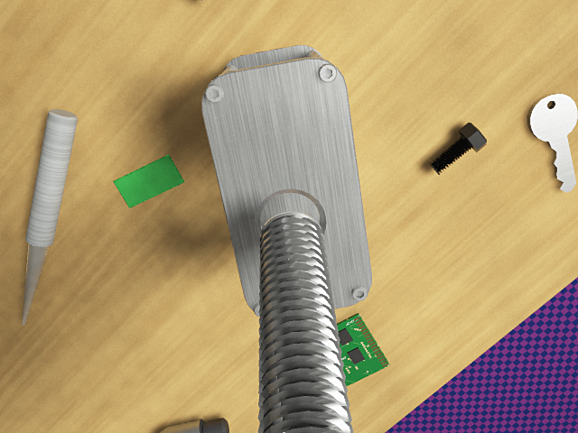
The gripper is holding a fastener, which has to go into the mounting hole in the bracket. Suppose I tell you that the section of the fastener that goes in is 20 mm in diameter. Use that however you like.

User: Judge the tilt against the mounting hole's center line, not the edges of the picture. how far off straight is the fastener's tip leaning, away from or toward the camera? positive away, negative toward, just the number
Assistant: -15°
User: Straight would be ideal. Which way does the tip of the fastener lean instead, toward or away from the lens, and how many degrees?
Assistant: Toward the lens, 15°
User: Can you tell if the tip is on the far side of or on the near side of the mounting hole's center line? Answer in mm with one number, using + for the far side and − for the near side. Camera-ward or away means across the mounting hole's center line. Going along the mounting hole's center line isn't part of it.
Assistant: -4.0
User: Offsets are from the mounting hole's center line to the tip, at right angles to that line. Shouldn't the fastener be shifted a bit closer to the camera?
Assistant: No
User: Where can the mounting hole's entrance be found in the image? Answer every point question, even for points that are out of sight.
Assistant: (290, 223)
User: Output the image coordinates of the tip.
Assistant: (291, 235)
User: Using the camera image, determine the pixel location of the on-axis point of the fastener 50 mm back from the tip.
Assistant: (300, 363)
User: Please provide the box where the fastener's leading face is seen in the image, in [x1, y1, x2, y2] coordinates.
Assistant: [262, 212, 320, 258]
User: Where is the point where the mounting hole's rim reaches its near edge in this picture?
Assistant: (287, 194)
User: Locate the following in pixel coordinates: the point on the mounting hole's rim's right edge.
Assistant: (320, 220)
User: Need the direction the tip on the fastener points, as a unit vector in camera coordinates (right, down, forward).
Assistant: [-0.04, -0.57, 0.82]
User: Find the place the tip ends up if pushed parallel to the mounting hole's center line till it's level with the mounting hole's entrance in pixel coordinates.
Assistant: (289, 212)
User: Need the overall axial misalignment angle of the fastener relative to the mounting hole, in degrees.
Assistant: 15°
